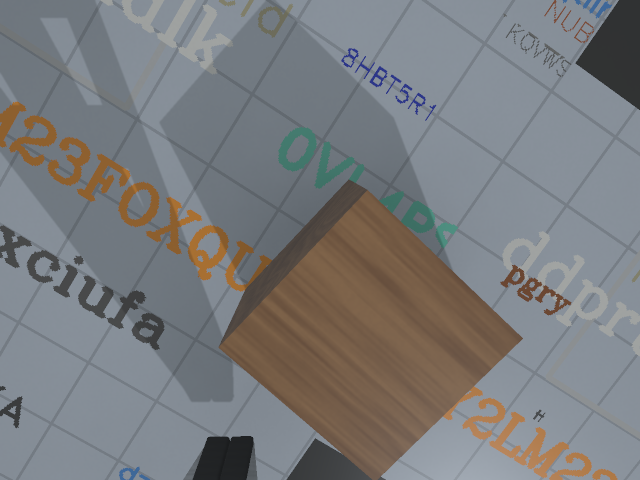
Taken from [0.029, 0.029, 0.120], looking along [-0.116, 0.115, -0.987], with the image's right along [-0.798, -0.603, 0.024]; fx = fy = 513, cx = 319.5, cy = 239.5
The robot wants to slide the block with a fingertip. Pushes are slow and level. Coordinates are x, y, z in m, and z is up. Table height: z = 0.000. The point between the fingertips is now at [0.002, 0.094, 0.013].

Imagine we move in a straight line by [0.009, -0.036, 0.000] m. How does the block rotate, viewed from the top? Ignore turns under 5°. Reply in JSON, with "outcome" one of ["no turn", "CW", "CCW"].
{"outcome": "CW"}
